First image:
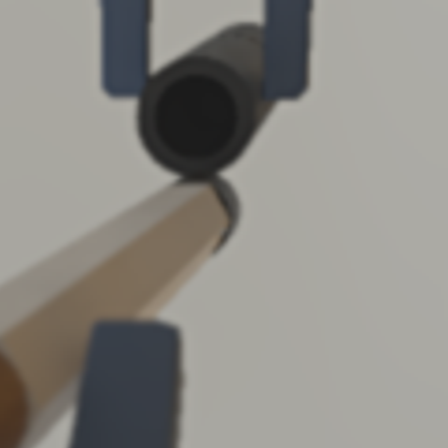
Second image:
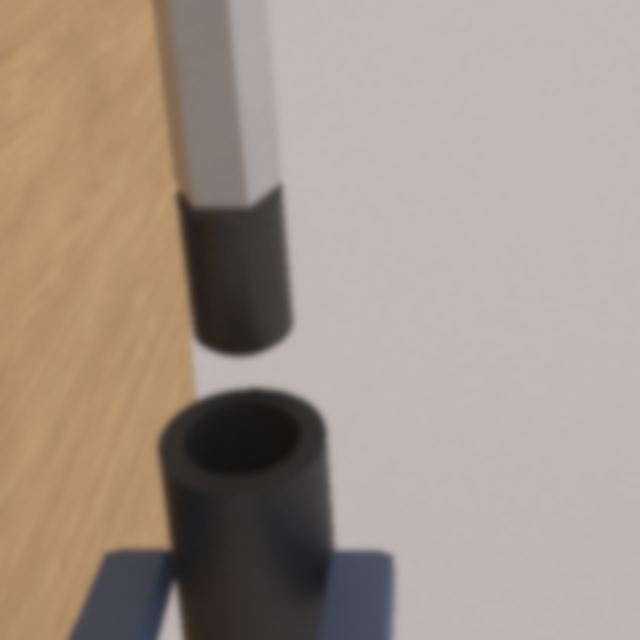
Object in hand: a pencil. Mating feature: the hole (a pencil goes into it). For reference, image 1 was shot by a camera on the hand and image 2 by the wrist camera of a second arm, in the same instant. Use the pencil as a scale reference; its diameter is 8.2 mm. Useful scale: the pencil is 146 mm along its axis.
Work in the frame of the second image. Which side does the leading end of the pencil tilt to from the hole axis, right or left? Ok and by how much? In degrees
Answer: 0°
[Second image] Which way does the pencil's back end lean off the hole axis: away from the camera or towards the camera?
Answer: Towards
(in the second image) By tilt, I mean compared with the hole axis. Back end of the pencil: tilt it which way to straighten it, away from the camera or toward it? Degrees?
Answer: Away from the camera, 3°
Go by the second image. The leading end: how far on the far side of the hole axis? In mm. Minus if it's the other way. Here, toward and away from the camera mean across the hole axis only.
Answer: 9.4
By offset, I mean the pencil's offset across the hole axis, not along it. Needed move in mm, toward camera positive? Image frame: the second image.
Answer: 9.4 mm
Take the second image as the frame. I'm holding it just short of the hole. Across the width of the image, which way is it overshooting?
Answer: To the right.
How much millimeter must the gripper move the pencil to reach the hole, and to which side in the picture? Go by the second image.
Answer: 0.9 mm to the left
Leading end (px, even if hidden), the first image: (202, 210)
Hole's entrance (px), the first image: (196, 116)
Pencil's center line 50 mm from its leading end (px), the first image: (146, 255)
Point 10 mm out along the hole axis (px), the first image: (186, 125)
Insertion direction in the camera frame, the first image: [-0.02, 0.09, 1.00]
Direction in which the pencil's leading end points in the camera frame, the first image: [-0.01, 0.15, 0.99]
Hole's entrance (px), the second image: (242, 438)
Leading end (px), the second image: (244, 334)
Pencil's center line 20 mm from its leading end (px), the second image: (221, 119)
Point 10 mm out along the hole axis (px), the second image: (232, 329)
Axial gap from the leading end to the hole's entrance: 3.0 mm
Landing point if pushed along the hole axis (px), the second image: (247, 365)
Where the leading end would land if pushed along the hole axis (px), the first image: (204, 206)
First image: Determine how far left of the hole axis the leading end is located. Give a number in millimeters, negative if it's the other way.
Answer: -1.0
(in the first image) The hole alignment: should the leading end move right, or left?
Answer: Left
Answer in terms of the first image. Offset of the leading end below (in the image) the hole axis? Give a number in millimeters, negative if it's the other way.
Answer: 9.4
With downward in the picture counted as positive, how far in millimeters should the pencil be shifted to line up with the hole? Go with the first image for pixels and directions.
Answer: -9.4 mm
